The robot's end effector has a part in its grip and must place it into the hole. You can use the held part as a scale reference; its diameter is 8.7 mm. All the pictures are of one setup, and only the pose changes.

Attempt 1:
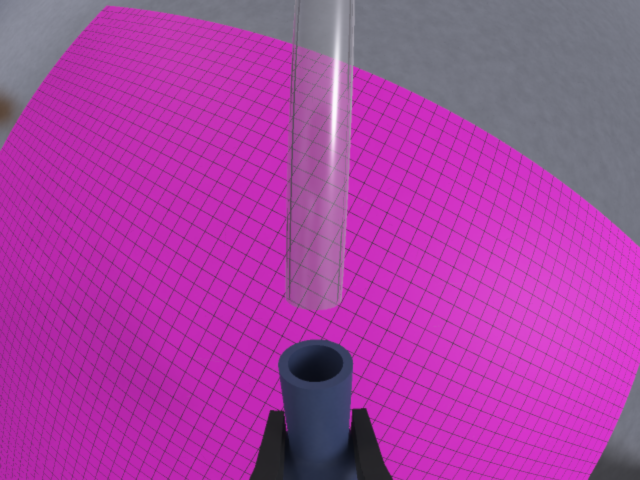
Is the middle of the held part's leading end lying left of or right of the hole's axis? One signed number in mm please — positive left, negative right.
0
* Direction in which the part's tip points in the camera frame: [-0.04, 0.97, 0.25]

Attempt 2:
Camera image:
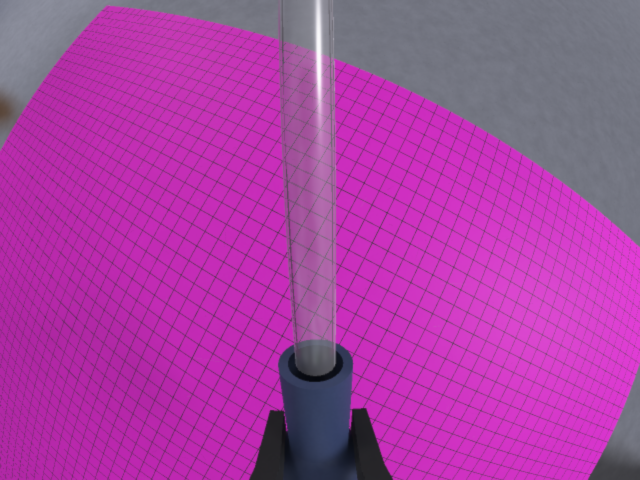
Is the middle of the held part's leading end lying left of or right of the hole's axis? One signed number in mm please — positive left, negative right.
0
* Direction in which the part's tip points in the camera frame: [0.02, 0.93, 0.36]

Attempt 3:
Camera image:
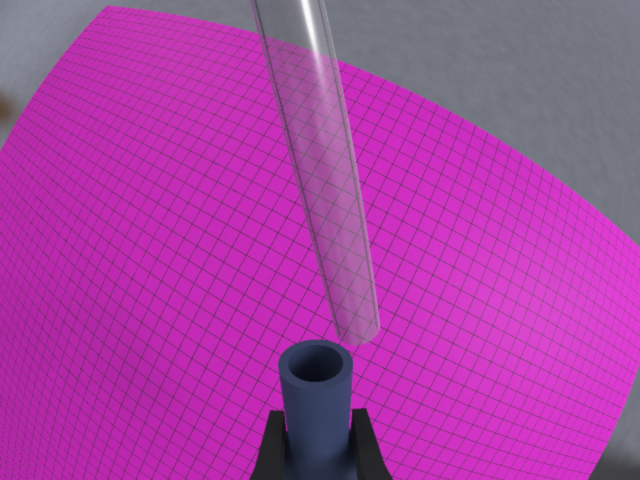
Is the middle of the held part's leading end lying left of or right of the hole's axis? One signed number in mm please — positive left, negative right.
-9
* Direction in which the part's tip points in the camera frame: [0.20, 0.83, 0.53]

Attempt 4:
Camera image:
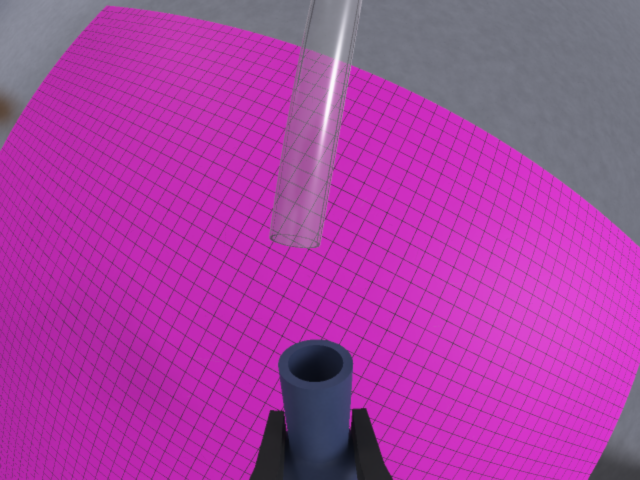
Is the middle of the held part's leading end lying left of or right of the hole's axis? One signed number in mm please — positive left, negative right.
3
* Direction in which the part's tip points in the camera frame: [-0.17, 0.96, 0.21]

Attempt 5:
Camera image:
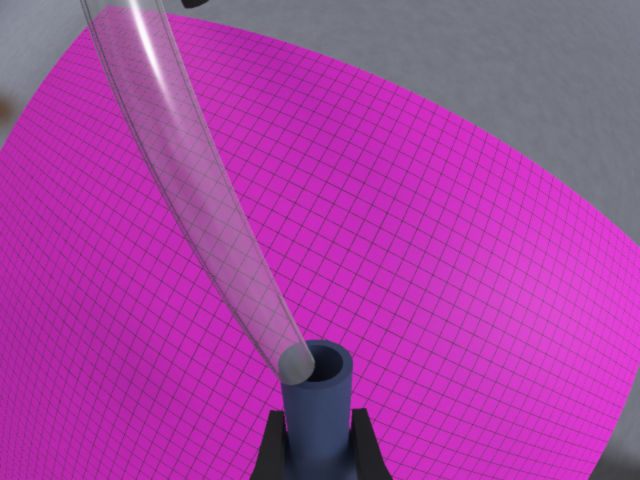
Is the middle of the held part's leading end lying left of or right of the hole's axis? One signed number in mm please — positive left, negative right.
5
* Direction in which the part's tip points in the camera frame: [0.25, 0.78, 0.58]

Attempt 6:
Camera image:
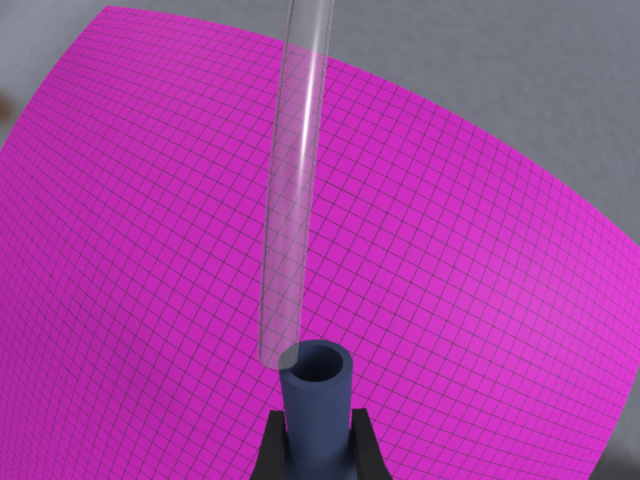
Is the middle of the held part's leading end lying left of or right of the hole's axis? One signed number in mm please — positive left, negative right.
8
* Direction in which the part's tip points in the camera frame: [-0.10, 0.98, 0.19]
